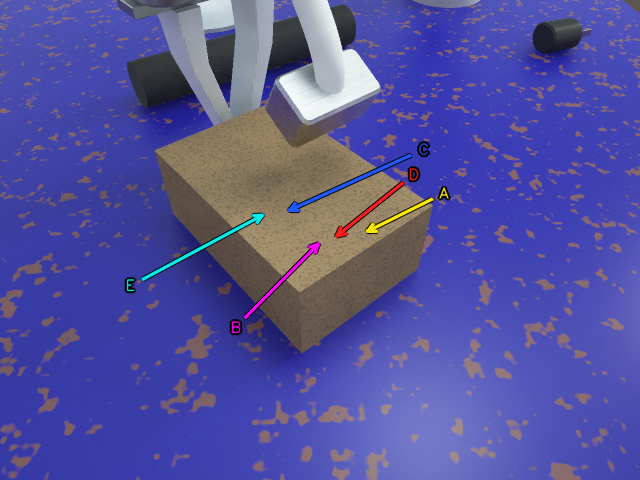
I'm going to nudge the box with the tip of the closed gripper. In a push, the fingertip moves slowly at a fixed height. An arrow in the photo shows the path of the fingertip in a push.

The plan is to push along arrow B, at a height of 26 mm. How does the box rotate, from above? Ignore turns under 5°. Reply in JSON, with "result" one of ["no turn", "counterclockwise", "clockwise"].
{"result": "counterclockwise"}
